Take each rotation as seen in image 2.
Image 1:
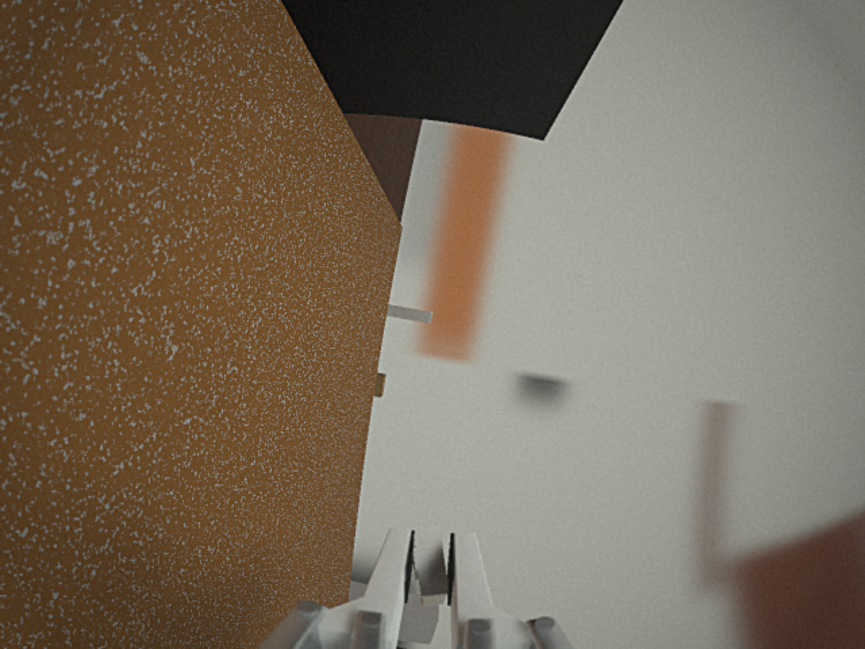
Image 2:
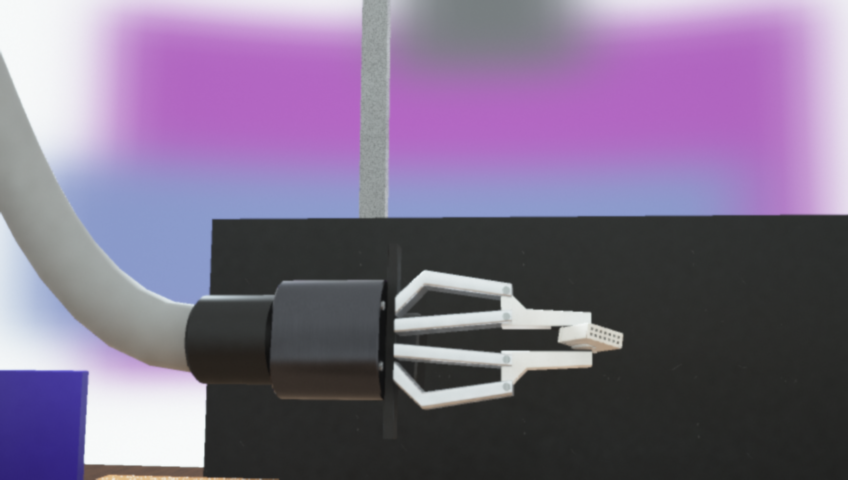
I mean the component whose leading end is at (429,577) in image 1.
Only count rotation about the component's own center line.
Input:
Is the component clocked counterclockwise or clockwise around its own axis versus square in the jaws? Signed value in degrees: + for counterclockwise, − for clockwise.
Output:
-11
